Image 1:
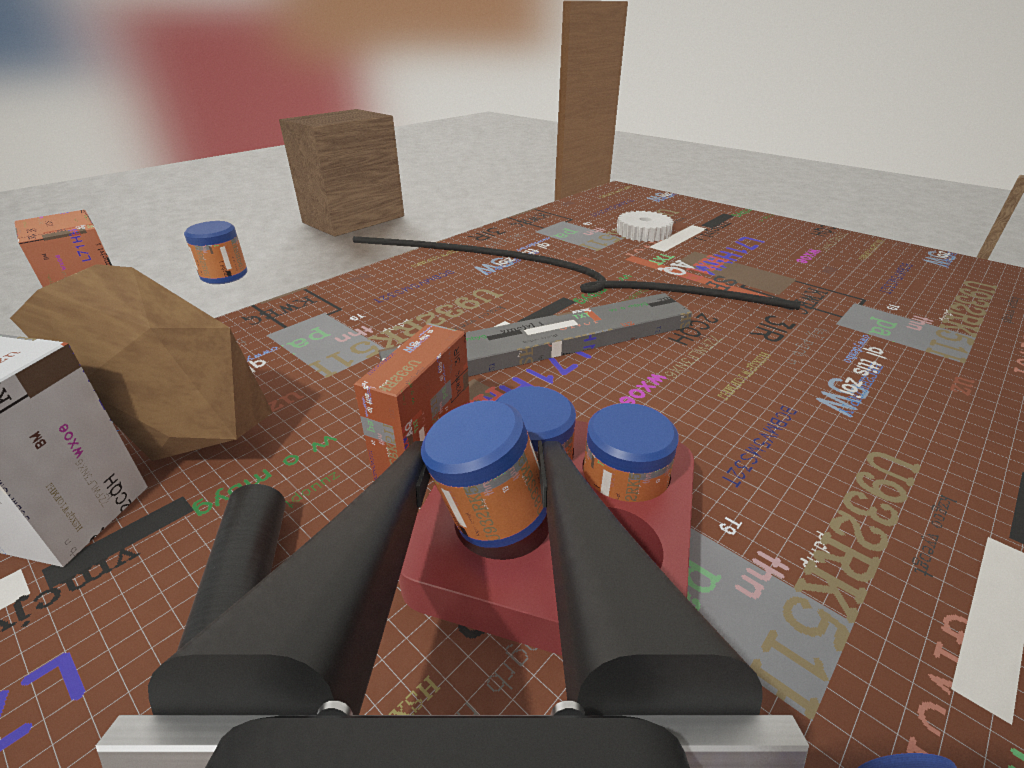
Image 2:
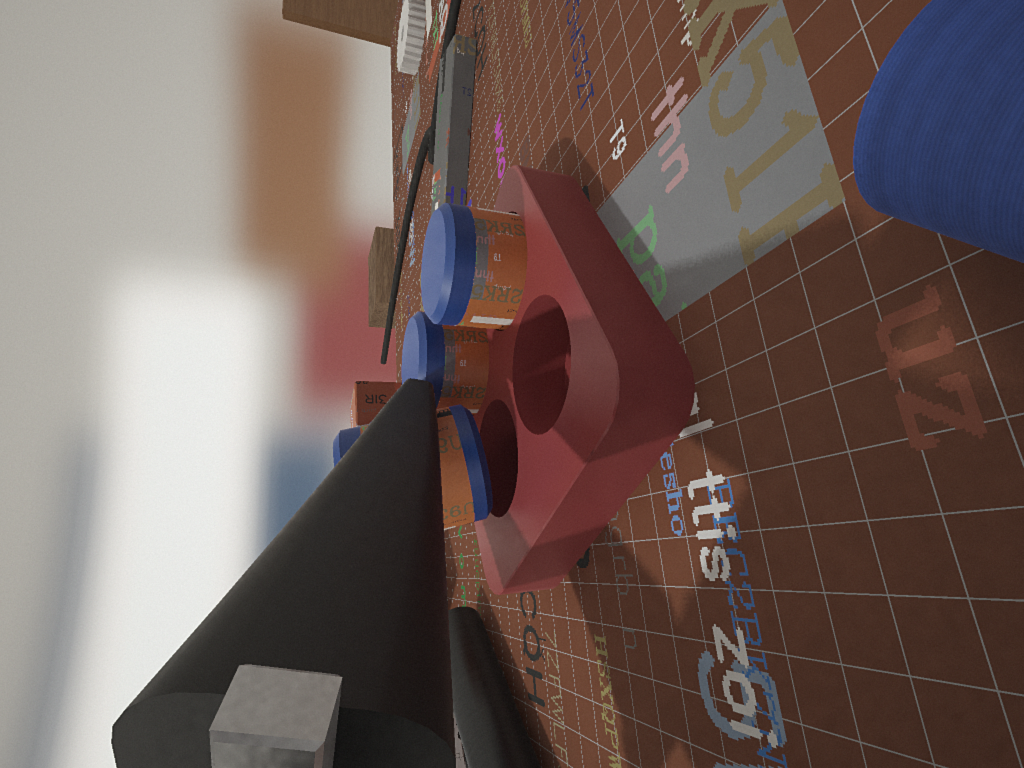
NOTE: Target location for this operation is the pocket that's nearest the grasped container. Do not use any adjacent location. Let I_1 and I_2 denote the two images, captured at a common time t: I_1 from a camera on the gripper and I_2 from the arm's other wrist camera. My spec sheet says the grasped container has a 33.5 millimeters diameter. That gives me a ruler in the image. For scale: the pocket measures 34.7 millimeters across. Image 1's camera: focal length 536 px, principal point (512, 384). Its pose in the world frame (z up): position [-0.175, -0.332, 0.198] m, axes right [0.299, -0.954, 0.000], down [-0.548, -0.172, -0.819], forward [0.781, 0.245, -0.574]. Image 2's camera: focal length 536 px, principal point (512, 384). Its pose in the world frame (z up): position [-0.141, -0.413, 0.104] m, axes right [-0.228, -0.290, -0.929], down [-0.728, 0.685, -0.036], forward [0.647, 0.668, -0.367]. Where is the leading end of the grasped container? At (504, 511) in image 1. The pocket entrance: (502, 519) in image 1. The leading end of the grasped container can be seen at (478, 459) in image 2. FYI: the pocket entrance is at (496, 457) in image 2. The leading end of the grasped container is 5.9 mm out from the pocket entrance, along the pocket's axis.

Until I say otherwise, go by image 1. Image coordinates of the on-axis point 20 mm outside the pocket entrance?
(502, 478)
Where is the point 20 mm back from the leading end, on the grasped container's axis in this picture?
(486, 470)
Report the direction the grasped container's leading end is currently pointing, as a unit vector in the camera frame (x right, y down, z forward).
[0.28, 0.79, 0.54]
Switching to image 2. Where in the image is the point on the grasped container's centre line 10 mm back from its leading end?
(445, 467)
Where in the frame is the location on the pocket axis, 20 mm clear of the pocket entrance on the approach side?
(429, 458)
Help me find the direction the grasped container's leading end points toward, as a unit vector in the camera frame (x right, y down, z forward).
[0.96, -0.20, 0.22]
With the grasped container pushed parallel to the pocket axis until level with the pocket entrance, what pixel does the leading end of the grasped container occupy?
(498, 459)
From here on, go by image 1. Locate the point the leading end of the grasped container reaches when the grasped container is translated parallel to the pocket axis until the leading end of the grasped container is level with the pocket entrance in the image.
(504, 522)
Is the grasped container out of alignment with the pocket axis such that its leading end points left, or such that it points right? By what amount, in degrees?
16 deg right
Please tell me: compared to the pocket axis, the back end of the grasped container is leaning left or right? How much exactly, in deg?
16 deg left
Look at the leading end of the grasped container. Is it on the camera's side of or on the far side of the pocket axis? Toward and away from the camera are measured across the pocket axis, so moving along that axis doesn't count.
camera's side
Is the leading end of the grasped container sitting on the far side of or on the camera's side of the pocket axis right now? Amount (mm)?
2 mm to the camera's side
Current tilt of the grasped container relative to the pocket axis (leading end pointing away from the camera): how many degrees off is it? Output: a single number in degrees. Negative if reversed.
-1
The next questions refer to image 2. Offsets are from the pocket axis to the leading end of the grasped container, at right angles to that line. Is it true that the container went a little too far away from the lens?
No
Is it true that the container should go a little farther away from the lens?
Yes
